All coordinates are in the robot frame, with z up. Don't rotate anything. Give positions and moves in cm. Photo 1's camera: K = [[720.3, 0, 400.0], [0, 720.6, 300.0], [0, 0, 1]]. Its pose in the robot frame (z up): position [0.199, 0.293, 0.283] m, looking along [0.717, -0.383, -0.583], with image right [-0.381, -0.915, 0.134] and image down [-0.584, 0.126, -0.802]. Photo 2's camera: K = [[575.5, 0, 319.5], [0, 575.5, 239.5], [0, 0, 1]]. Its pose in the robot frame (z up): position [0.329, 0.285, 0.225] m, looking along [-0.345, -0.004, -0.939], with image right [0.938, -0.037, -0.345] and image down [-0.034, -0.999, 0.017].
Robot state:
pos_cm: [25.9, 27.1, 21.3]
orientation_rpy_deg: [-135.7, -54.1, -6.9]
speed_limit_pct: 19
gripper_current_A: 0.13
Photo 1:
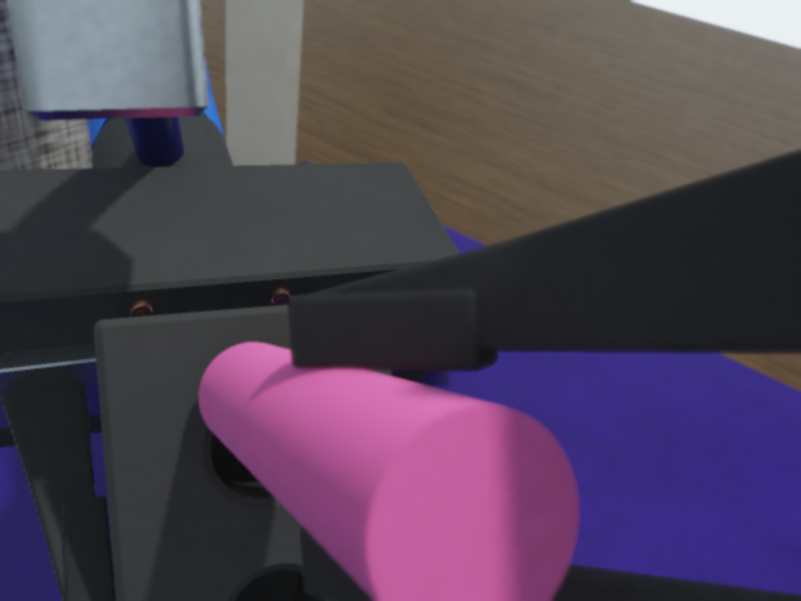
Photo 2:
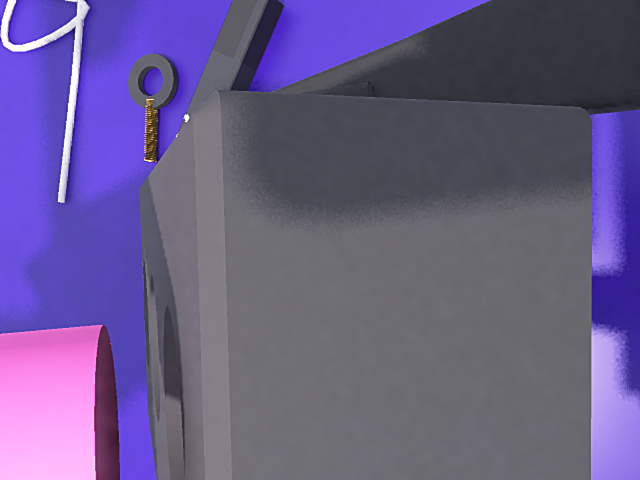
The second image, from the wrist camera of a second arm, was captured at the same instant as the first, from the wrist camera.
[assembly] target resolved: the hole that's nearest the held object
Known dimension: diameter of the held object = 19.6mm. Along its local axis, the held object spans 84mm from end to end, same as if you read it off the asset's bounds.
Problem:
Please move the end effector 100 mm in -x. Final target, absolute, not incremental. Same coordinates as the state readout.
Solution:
[15.9, 27.1, 21.3]
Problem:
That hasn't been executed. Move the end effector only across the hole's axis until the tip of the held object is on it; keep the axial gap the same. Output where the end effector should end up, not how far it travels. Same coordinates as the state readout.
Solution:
[25.2, 26.9, 20.4]
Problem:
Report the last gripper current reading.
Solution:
0.13 A
